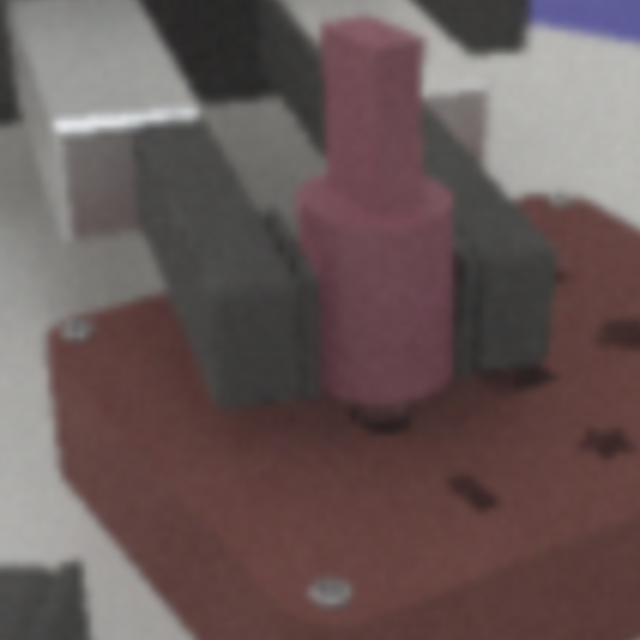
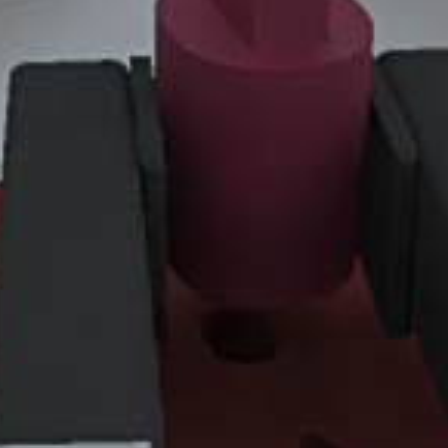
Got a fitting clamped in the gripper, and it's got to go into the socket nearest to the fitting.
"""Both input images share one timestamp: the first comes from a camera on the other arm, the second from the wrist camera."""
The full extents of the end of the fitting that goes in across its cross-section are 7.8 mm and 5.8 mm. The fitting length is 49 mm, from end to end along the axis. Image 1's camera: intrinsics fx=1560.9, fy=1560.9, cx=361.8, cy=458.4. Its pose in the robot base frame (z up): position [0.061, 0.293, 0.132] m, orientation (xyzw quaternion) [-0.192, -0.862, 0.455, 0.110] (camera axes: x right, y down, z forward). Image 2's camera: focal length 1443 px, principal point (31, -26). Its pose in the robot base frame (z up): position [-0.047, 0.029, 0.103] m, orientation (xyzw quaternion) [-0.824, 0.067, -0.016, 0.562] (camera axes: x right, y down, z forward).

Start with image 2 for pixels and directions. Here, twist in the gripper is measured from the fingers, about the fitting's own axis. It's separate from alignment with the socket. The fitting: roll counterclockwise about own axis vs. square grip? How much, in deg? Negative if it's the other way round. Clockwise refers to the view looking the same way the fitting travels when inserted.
+15
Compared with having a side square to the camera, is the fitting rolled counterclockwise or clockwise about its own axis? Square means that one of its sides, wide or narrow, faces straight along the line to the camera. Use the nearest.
Counterclockwise
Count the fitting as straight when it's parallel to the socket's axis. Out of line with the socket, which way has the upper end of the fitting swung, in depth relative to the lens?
Toward the lens
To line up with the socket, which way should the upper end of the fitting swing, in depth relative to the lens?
Away from the lens
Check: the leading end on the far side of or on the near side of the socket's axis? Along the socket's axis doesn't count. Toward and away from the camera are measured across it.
Far side
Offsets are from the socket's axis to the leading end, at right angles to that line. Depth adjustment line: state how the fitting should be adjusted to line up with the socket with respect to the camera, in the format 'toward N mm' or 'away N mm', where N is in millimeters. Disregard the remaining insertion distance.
toward 2.2 mm
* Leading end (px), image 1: (377, 407)
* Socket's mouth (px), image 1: (381, 415)
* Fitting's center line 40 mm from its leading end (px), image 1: (372, 107)
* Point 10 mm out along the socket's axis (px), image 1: (383, 349)
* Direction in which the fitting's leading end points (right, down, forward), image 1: [0.02, 0.86, 0.52]
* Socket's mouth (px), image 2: (240, 331)
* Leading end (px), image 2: (251, 294)
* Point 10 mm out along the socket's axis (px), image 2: (240, 238)
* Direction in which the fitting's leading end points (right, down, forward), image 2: [0.03, 0.90, 0.42]
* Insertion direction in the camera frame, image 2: [0.05, 0.93, 0.37]
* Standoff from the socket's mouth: 2.6 mm
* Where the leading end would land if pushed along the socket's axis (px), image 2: (250, 318)
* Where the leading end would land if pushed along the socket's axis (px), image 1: (377, 424)
